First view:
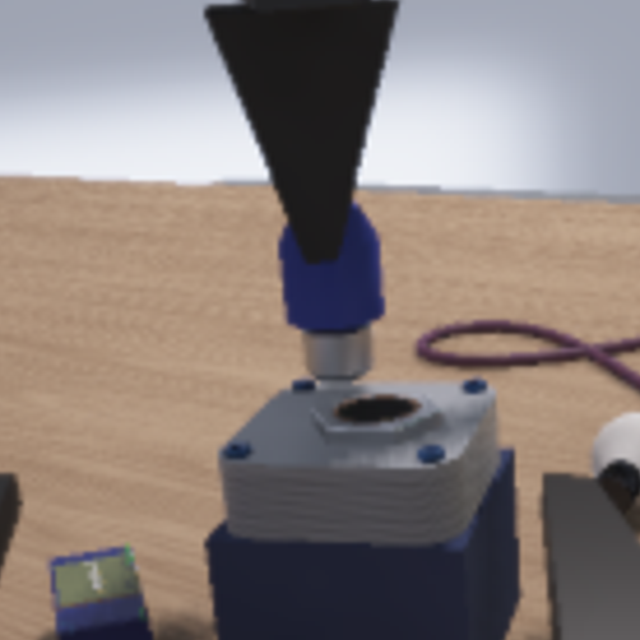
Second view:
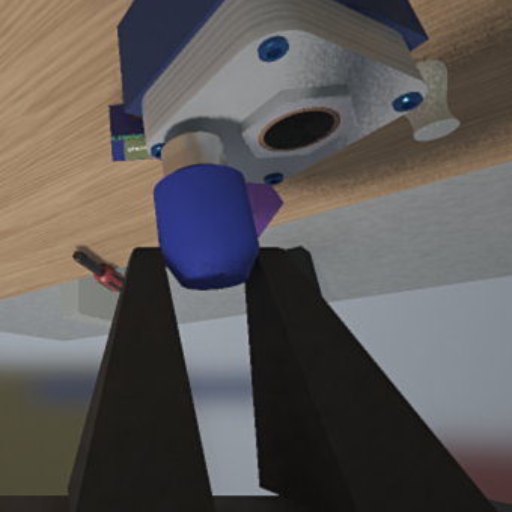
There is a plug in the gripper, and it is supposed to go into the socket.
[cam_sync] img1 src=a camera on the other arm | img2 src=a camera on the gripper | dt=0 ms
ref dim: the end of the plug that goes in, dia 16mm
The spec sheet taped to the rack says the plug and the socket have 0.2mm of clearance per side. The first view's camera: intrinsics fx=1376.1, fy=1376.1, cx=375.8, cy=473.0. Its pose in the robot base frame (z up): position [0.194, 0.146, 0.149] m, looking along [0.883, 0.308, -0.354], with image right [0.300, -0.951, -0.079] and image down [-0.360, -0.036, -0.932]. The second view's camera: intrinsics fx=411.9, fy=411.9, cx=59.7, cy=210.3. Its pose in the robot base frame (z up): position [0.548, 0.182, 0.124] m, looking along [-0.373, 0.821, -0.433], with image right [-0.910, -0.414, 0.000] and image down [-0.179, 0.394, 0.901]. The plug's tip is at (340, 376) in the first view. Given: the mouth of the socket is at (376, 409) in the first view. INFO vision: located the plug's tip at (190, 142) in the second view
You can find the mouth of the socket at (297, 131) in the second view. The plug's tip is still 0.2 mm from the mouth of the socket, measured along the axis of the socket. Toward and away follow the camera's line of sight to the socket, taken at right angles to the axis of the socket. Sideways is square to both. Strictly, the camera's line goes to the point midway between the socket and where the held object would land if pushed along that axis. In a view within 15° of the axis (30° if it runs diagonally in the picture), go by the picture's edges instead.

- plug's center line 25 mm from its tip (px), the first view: (330, 268)
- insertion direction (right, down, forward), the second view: [0.00, -0.90, 0.43]
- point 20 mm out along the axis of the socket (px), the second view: (318, 199)
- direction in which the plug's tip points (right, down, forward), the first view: [0.08, 0.93, 0.35]
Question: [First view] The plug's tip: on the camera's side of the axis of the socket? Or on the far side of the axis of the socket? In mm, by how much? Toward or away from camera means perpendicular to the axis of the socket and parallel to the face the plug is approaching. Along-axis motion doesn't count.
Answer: far side, 26 mm
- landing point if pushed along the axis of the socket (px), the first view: (340, 376)
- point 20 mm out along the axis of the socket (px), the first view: (368, 316)
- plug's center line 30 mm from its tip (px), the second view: (207, 246)
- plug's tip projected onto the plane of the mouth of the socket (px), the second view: (190, 142)
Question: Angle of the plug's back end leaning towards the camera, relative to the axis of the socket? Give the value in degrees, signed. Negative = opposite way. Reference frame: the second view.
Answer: 0
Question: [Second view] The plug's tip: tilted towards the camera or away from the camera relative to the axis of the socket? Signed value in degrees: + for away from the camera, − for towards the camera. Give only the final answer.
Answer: 0
